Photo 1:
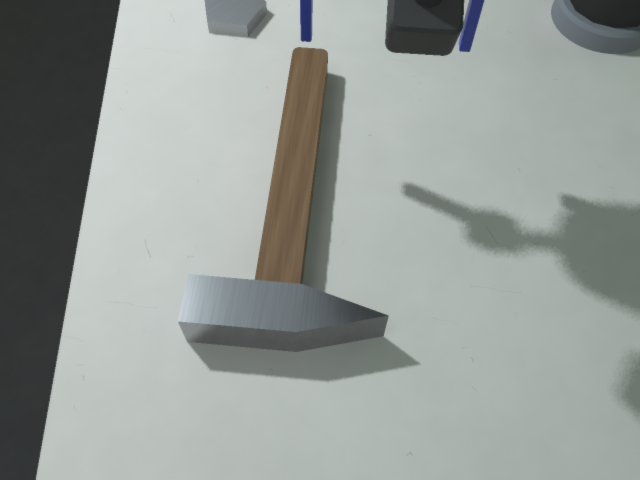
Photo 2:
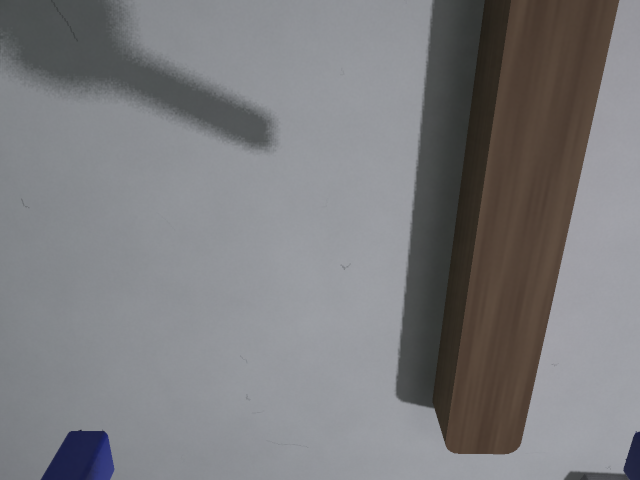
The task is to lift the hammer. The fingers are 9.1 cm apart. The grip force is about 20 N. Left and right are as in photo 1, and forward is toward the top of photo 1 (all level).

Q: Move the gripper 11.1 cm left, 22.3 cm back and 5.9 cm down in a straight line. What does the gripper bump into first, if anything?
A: Nothing
